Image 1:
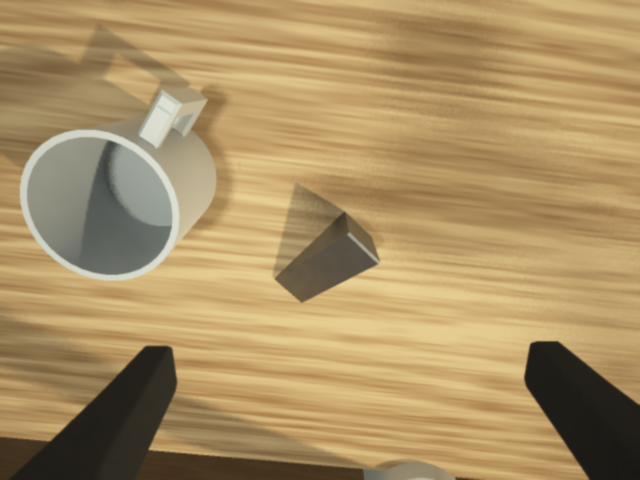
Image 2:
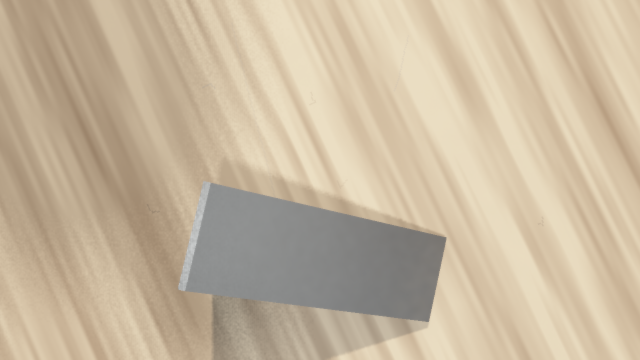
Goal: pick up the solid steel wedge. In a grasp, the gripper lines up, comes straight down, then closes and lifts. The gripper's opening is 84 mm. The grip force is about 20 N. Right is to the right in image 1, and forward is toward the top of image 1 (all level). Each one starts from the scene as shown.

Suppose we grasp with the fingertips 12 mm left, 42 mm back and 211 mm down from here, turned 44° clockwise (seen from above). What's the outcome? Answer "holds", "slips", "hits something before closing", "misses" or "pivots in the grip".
holds

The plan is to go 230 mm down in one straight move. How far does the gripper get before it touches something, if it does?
About 224 mm

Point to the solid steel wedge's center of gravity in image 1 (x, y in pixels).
(333, 256)

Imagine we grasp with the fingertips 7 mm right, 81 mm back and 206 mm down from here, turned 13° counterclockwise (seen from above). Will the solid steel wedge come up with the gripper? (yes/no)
no

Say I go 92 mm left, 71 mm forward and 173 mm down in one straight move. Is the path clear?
Yes.

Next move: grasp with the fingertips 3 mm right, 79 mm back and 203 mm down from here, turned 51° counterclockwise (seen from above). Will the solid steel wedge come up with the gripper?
No
